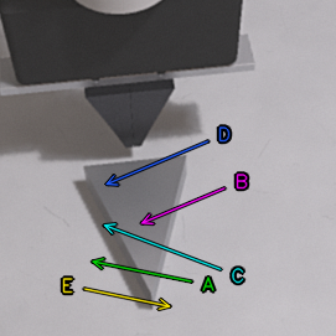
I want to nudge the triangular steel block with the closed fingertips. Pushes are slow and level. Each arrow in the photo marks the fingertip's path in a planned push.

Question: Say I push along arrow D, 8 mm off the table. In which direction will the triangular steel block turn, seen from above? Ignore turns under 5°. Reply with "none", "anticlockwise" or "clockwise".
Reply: anticlockwise
